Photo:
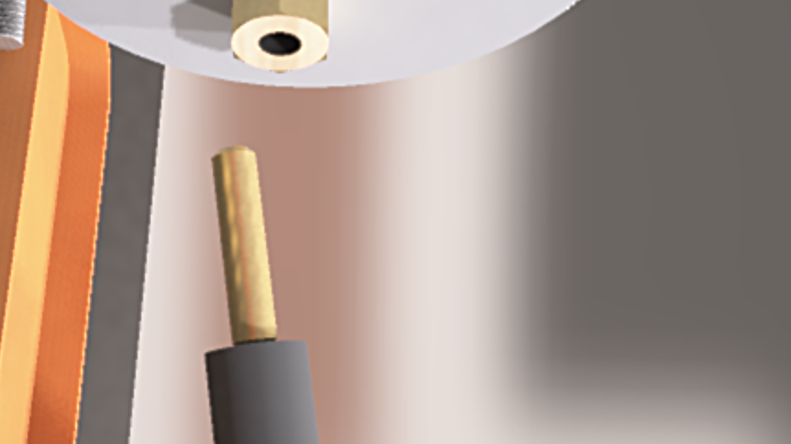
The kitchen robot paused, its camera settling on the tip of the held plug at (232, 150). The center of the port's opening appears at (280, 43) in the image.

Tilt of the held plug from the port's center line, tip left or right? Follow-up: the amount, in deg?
left, 8°
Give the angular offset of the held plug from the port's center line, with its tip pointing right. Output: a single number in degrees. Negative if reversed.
-8
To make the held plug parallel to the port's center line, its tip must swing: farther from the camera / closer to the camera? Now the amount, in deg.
farther, 14°
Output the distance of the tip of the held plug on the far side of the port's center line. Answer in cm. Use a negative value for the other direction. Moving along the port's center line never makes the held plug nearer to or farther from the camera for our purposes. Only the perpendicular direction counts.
-0.02
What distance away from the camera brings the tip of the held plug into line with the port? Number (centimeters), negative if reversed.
0.02
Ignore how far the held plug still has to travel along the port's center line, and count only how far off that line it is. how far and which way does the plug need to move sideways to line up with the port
4.1 mm right
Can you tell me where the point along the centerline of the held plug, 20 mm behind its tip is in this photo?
(258, 371)
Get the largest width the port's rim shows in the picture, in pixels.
44 px
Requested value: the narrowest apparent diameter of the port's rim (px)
25 px
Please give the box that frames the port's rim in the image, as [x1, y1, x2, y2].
[257, 31, 302, 56]
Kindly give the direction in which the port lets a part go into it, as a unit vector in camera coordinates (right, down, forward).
[0.01, -0.89, 0.45]
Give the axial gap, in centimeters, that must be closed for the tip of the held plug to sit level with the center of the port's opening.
1.18 cm
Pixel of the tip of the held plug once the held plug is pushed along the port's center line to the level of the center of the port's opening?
(236, 41)
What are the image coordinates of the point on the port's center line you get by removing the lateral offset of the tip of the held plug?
(277, 152)
